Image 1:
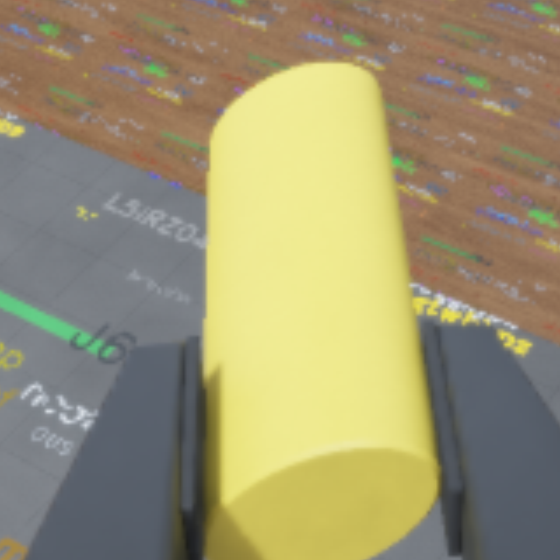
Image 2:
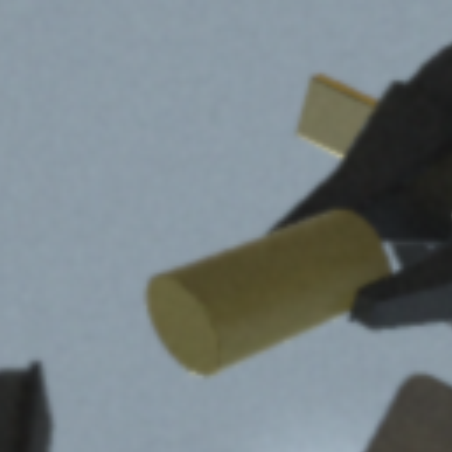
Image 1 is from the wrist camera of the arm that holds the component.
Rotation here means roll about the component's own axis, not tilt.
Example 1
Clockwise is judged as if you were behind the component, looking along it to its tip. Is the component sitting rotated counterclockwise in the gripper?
yes
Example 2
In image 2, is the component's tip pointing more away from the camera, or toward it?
toward
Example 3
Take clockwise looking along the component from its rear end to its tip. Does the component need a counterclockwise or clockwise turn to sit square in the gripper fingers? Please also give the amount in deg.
30° clockwise
